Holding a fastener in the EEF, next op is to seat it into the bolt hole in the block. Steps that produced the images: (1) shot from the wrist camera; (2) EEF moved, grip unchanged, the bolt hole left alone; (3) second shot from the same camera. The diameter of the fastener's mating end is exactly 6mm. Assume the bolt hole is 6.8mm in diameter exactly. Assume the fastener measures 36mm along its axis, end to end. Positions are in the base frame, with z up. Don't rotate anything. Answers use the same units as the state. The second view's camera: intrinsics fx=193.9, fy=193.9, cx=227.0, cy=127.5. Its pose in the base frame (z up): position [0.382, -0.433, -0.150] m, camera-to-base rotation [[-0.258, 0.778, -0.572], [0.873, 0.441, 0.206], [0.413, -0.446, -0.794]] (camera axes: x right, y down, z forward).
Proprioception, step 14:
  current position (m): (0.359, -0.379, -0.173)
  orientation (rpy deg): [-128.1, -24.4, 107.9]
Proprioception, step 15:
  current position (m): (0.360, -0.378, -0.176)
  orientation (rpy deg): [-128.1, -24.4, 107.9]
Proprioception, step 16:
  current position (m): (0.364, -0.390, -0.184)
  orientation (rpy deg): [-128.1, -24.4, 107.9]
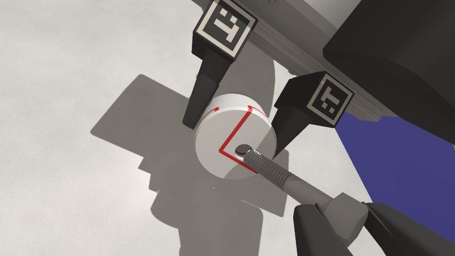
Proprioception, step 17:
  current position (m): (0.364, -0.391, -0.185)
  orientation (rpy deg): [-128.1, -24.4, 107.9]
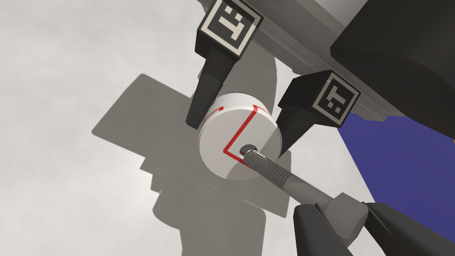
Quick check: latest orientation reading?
[-128.1, -24.4, 107.9]

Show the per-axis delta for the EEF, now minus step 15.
(0.004, -0.013, -0.009)
